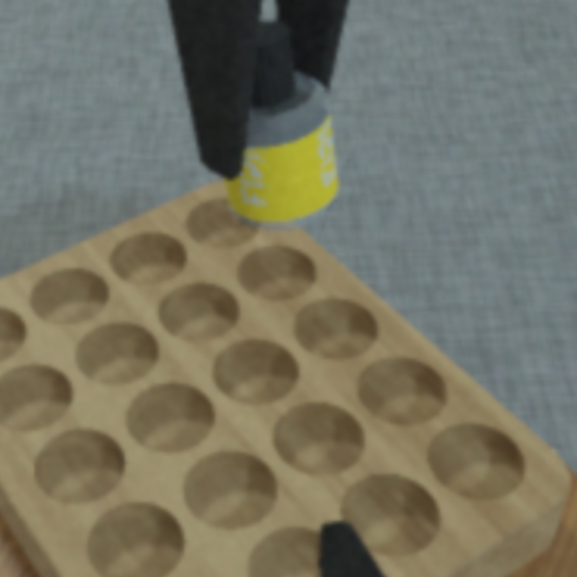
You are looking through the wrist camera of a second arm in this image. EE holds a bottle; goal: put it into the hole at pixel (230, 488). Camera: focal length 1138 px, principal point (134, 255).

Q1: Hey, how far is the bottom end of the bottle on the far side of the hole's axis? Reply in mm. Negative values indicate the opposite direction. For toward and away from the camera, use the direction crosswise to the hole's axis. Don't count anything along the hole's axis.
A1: 13.1

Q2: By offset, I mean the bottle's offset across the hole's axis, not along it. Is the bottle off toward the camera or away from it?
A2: away

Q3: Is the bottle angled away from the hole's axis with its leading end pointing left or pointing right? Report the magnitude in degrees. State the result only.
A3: Right, 8°

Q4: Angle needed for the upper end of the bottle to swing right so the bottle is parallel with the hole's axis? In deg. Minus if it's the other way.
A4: 8

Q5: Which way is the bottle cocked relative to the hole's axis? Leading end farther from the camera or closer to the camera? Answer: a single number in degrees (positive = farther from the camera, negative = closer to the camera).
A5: -7

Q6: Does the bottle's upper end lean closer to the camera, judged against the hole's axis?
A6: No
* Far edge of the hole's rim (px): (230, 450)
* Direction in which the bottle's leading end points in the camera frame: [0.21, 0.79, 0.58]
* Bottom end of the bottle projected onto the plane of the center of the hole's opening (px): (280, 444)
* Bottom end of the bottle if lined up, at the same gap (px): (223, 251)
